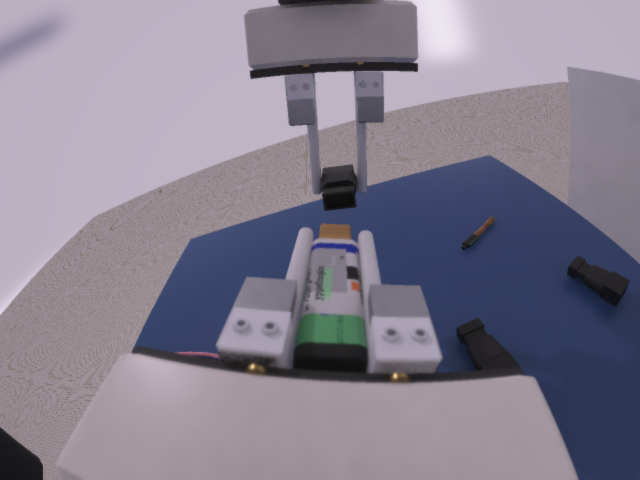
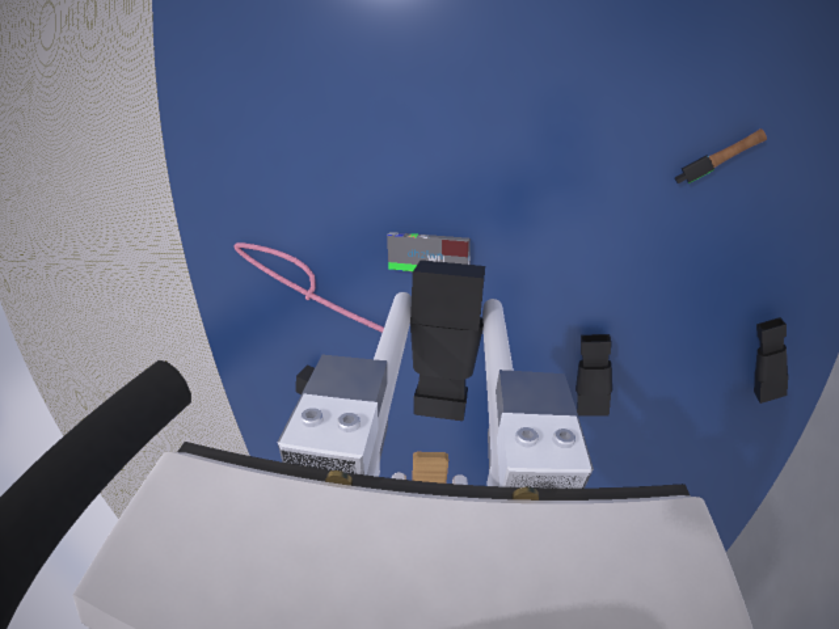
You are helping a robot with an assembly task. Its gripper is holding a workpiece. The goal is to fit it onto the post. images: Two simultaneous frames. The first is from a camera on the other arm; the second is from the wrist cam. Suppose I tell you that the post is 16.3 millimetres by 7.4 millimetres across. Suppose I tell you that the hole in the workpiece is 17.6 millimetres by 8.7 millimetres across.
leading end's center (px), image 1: [339, 200]
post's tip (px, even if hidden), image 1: [335, 228]
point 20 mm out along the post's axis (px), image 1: [335, 214]
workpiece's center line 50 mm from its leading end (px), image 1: [339, 178]
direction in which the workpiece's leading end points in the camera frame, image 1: [-0.05, 0.46, -0.89]
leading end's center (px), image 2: [440, 410]
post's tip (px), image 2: [431, 454]
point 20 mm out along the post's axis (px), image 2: [433, 420]
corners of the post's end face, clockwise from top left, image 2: [417, 451], [444, 452], [445, 457], [417, 457]
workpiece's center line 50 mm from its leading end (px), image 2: [448, 295]
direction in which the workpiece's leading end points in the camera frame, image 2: [-0.04, 0.92, 0.40]
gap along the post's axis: 29.7 mm
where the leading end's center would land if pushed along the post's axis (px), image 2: [435, 462]
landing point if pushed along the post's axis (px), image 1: [339, 219]
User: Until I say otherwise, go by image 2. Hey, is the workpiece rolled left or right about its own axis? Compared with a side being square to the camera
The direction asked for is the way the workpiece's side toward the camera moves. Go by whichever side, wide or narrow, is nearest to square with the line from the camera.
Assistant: left
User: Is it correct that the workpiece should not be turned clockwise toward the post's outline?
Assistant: Yes
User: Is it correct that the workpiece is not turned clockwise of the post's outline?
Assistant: No
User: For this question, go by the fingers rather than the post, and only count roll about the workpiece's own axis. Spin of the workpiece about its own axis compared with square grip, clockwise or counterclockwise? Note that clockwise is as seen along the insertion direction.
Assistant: clockwise
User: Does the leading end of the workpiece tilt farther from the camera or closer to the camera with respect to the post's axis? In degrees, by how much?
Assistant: 0°
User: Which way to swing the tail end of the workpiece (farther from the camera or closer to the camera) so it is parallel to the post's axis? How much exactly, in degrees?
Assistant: 0°
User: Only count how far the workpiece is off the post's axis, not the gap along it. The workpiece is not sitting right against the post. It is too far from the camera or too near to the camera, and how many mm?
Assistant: Too near to the camera, by 5.3 mm.
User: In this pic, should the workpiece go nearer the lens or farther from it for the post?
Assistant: Farther
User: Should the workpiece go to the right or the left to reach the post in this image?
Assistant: The left
